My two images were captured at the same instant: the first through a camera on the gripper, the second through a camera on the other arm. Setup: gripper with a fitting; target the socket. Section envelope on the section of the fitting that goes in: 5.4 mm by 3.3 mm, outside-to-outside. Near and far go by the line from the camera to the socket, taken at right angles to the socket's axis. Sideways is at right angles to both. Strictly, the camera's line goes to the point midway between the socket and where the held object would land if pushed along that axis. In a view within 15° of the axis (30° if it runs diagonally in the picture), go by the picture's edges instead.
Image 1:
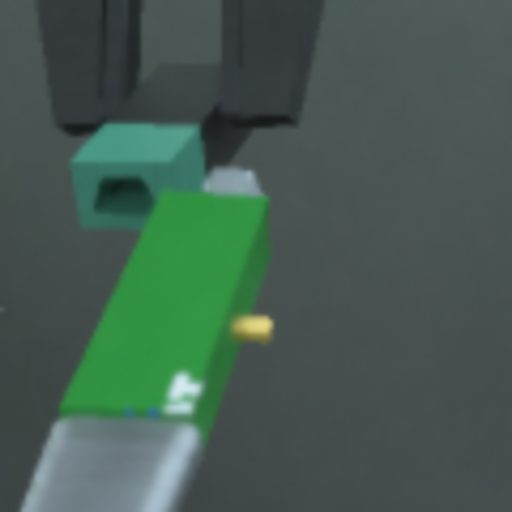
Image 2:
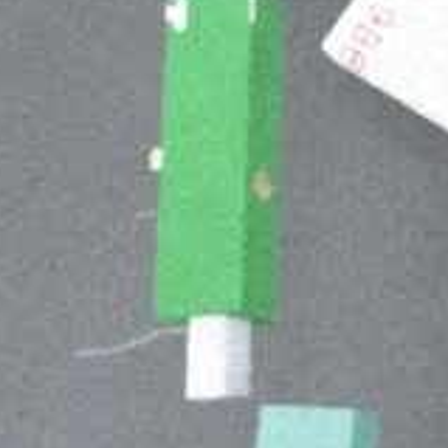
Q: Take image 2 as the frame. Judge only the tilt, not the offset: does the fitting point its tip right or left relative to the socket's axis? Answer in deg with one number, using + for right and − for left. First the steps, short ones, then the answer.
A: Tip at (213, 398)
30 mm back along its center line: (224, 91)
If it were straight, that would be at (250, 86)
The difference has a component of 27.1 px left
At about 11.42 px/mm, that's 27.1 / 11.42 = 2.4 mm
Its tail end leans asin(2.4 / 30) = 5° that way, so its tip points right
=> 5
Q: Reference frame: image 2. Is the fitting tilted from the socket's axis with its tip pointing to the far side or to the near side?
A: near side
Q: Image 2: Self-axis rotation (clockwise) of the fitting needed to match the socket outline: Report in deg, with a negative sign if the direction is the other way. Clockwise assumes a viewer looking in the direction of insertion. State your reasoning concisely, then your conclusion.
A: Across its tip, its midline runs from (186, 401) to (240, 396)
Matched to the socket, that would run from (184, 400) to (242, 396)
So it's rolled about 6° clockwise
=> -6
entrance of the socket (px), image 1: (124, 195)
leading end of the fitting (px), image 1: (232, 185)
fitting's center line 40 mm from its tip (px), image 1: (127, 444)
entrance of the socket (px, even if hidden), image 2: (322, 410)
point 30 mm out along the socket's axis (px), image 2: (355, 99)
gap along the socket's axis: 0.5 mm
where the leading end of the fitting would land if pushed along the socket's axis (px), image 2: (212, 404)
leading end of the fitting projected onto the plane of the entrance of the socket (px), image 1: (234, 182)
